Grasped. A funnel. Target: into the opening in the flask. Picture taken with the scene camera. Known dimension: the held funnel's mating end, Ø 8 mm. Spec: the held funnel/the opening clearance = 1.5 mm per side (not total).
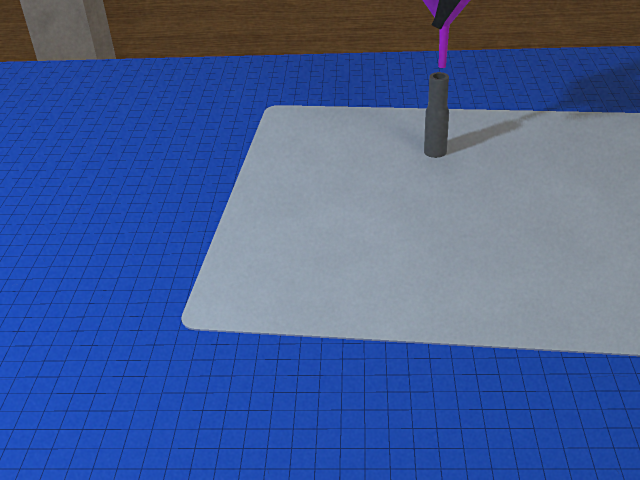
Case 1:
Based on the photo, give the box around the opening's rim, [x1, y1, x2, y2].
[432, 73, 445, 78]
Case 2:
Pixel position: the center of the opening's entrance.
(439, 76)
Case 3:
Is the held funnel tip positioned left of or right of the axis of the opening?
right
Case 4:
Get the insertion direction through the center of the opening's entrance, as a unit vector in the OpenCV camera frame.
[0.04, 0.79, 0.61]
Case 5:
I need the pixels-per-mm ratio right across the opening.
1.2
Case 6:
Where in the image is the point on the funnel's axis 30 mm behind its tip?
(444, 33)
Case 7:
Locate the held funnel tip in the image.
(442, 66)
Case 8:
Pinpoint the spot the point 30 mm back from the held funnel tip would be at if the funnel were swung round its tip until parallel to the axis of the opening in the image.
(443, 33)
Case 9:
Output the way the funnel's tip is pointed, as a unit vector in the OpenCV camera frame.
[0.03, 0.80, 0.60]
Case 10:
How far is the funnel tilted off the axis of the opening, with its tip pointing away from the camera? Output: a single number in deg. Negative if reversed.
-1
